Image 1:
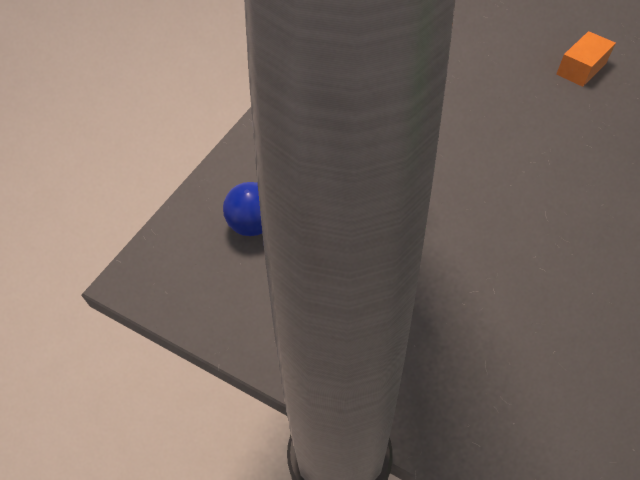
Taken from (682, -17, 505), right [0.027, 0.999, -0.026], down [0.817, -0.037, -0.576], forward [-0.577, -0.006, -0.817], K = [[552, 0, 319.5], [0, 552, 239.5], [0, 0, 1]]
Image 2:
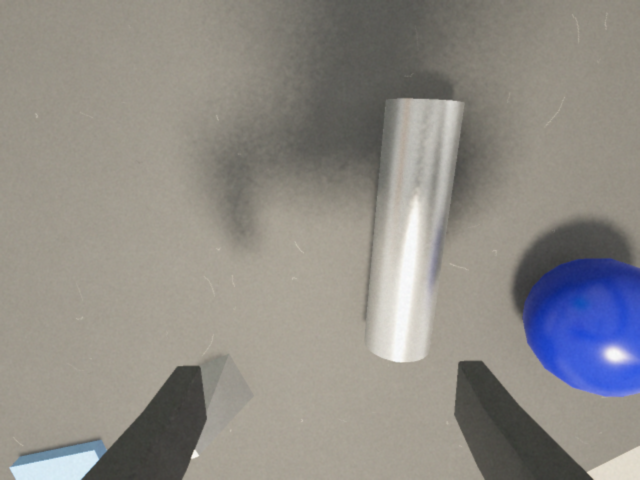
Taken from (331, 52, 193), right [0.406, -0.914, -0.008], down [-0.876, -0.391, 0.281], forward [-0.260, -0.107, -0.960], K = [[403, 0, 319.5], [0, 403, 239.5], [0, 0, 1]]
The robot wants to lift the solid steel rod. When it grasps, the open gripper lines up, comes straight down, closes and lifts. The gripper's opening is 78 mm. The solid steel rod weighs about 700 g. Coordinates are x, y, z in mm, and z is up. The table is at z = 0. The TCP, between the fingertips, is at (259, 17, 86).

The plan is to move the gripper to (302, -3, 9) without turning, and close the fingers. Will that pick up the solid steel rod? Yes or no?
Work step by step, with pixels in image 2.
Open fingertips: (322, 231) and (489, 227)
Their height above the table: 9 mm
Way in: clear.
The fingers overlap it by 23 mm from their tips.
Width at the pads: 32 mm
Once gripped, the pads press on it head-on.
Weight: about 700 g
Center of mass: (409, 233), 0 mm horizontally from the middle of where it's gripped
The pads can hold that.
Answer: Yes

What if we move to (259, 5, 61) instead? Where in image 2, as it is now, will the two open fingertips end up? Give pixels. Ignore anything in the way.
(253, 361) and (463, 357)

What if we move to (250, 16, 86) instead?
(198, 415) and (445, 412)

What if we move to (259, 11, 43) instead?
(247, 332) and (436, 328)

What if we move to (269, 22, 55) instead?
(225, 315) and (433, 311)
